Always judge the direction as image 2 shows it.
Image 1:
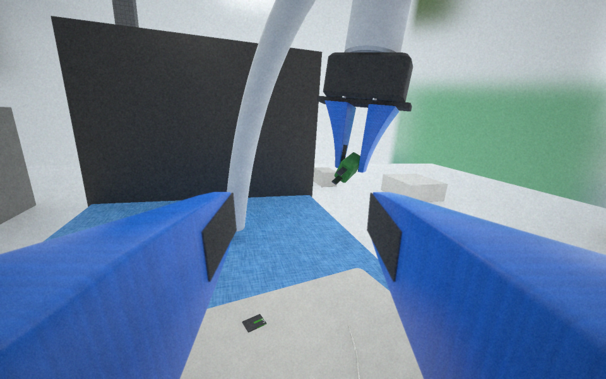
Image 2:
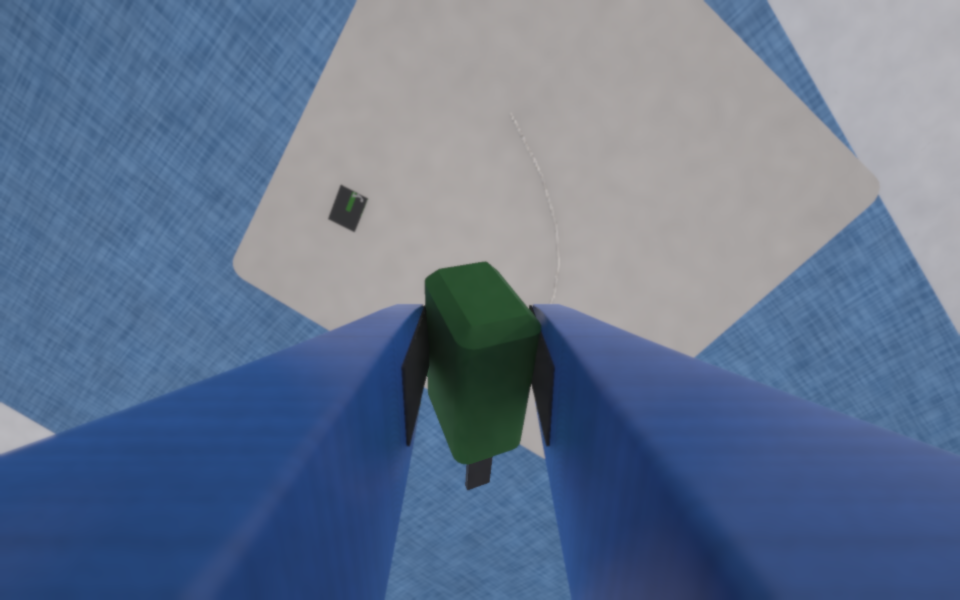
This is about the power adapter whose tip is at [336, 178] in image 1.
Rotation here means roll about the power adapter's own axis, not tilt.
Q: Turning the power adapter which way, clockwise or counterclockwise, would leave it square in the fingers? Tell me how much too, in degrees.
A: 22° clockwise
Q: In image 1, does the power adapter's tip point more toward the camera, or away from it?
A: toward
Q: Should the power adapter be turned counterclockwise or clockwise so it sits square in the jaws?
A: clockwise
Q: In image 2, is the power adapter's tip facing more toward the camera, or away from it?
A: away
